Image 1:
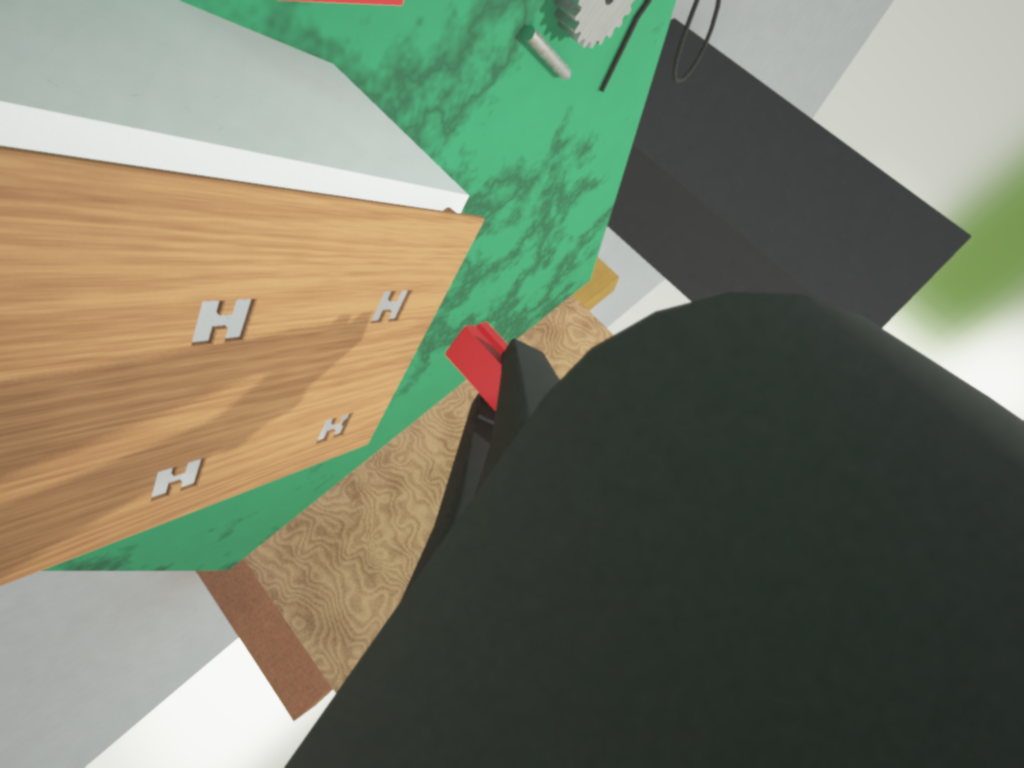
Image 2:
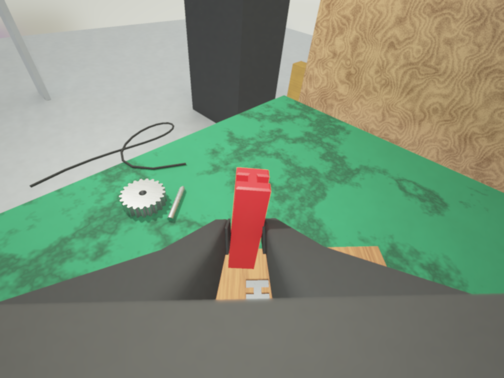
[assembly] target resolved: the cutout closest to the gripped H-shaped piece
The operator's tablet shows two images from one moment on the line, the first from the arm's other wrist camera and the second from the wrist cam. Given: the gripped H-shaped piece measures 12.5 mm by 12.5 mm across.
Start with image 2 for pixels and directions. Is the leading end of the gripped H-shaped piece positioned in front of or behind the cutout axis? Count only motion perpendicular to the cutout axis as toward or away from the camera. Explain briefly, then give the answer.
Image 2: leading end at [241, 258], cutout at [257, 289]
Image 1: leading end at [465, 336], cutout at [391, 307]
Let g be the gap along the axis, d the offset away from image 2's camera, and s the offset to the right in image 2
s ≈ -8.2 mm
In image 2 it looks 14.7 mm out along the axis: 0.42 g + 0.91 d + 0.06 s = 14.7
In image 1 it looks 22.7 mm out along the axis: 0.85 g + 0.44 d + 0.28 s = 22.7
Solving: g = 27.3 mm, d = 4.1 mm
=> Behind
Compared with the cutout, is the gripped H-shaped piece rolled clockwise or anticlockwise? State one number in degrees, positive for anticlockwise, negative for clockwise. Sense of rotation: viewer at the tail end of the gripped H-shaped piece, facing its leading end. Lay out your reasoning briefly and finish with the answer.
Across its leading end, its midline runs from [229, 257] to [252, 258]
Matched to the cutout, that would run from [229, 257] to [252, 258]
So it's rolled about 0°
=> 0
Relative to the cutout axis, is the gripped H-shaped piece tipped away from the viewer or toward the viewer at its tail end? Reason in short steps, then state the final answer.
Leading end at [241, 258]
50 mm back along its center line: [252, 182]
If it were straight, that would be at [235, 185]
The difference has a component of 3.3 px away from the viewer
At about 1.82 px/mm, that's 3.3 / 1.82 = 1.8 mm
Its tail end leans asin(1.8 / 50) = 2° that way, so its leading end points toward the viewer
=> Away
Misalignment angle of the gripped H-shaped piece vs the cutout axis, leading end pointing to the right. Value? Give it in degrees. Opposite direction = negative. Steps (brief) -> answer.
Leading end at [241, 258]
50 mm back along its center line: [252, 182]
If it were straight, that would be at [235, 185]
The difference has a component of 17.3 px to the right
At about 2.7 px/mm, that's 17.3 / 2.7 = 6.4 mm
Its tail end leans asin(6.4 / 50) = 7° that way, so its leading end points to the left
=> -7
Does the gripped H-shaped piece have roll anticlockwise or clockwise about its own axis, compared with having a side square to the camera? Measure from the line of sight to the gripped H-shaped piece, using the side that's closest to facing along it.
Anticlockwise
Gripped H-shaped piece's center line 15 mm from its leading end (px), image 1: [495, 370]
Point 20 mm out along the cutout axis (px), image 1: [431, 344]
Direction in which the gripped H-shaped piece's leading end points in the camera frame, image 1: [-0.66, -0.72, 0.19]
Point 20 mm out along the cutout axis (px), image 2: [257, 272]
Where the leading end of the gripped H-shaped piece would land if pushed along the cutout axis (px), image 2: [243, 283]
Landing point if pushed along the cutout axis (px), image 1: [409, 286]
